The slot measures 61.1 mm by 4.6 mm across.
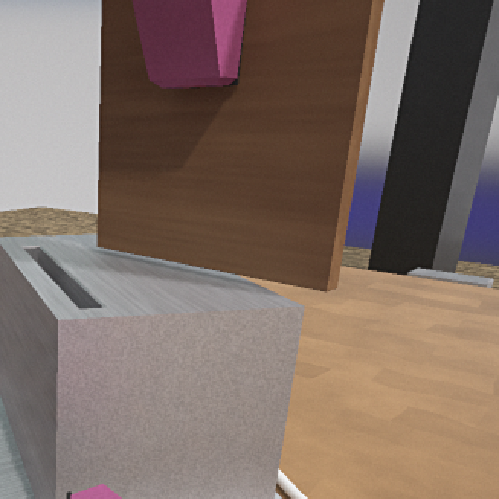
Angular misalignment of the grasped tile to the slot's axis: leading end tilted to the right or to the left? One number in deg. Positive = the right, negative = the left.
0.8

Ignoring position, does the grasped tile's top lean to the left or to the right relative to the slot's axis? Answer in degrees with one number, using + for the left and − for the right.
0.8

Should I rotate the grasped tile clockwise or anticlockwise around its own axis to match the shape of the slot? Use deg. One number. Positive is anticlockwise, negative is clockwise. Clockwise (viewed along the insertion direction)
-28.6

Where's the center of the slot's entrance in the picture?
(55, 270)

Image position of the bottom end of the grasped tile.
(199, 264)

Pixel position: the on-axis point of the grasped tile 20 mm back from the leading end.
(206, 171)

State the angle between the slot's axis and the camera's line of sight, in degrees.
77.3°

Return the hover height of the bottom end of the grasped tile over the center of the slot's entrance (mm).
1.8 mm

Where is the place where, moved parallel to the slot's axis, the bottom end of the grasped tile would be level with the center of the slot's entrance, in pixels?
(198, 272)

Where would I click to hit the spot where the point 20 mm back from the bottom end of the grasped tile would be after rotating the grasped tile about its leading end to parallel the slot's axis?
(208, 171)
